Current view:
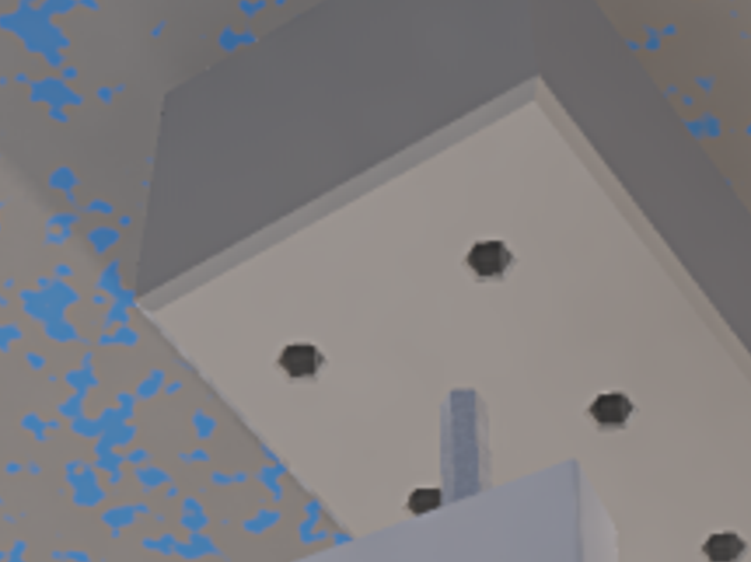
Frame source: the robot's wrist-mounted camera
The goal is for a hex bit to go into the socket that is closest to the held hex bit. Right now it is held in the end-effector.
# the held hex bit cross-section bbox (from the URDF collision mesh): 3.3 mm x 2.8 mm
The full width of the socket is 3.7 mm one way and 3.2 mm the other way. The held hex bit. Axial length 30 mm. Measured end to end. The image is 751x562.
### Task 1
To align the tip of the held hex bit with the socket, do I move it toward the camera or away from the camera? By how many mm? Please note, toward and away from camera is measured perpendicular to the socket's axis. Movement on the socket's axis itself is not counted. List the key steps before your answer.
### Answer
Tip at (463, 403), socket at (489, 261)
Gap along the axis ≈ 19.1 mm
Pushed straight in, it lands at (453, 232)
Its miss has a component of 31.3 px toward the camera
Scale that way ≈ 10.55 px/mm
Offset = 31.3 / 10.55 = 3.0 mm
Answer: away, 3.0 mm
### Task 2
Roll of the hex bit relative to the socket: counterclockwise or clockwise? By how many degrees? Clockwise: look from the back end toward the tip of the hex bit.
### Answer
clockwise, 2°
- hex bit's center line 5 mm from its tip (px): (465, 455)
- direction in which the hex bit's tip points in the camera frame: [-0.02, -0.46, 0.89]
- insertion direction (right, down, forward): [-0.03, -0.45, 0.89]
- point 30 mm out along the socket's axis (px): (513, 552)
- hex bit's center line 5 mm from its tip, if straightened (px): (466, 455)
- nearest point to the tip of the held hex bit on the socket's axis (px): (503, 434)
